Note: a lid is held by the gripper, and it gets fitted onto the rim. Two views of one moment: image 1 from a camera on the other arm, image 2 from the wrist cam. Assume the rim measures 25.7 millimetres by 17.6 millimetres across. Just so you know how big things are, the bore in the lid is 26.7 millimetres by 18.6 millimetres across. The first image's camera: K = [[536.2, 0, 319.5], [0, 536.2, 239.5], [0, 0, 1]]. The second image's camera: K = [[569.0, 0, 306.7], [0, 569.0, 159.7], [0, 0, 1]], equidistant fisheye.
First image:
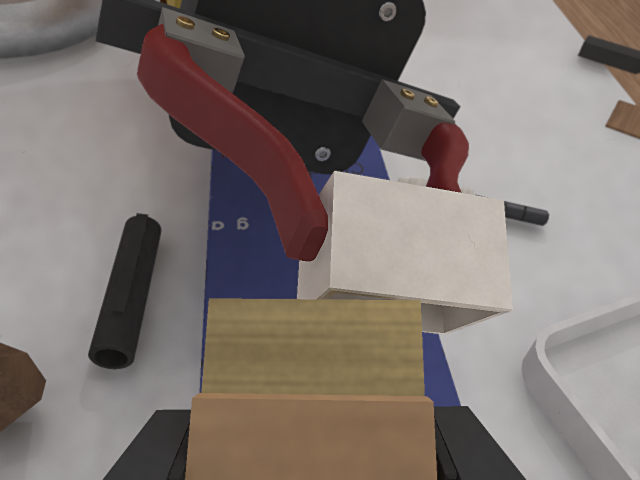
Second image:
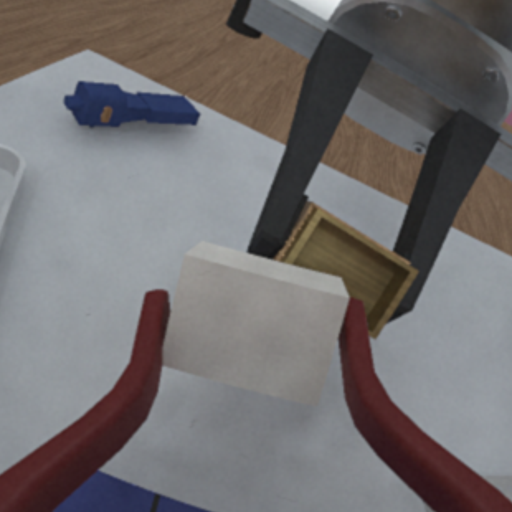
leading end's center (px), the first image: [396, 315]
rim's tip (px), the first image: [316, 312]
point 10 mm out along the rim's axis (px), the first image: [318, 242]
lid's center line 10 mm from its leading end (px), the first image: [396, 258]
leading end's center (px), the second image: [258, 308]
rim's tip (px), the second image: [347, 275]
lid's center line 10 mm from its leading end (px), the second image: [255, 320]
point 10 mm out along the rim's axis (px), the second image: [354, 283]
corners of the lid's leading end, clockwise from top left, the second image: [202, 240], [340, 277], [314, 371], [179, 335]
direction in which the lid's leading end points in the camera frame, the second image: [-0.02, 0.02, 1.00]
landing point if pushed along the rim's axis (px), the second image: [258, 305]
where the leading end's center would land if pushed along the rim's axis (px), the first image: [397, 329]
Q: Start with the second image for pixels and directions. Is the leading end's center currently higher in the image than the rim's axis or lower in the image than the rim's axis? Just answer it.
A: lower
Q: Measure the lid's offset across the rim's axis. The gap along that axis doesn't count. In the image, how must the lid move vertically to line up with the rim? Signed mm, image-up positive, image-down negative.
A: +6.2 mm
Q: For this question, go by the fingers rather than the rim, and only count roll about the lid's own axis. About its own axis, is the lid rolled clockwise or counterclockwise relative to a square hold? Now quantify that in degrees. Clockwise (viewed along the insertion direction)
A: 12 degrees clockwise
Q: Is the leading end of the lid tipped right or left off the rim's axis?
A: right
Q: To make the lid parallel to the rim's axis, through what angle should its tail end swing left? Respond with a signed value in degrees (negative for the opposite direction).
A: -3
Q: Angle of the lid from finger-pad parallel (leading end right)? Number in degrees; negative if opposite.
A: +4
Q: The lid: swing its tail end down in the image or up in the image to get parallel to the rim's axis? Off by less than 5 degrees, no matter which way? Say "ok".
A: ok
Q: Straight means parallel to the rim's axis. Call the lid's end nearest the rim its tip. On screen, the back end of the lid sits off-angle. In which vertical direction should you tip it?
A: Up
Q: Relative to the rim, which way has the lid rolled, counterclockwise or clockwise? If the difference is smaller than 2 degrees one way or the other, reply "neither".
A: counterclockwise
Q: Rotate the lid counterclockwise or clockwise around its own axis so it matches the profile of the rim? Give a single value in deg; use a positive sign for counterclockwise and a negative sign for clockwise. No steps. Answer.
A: -17
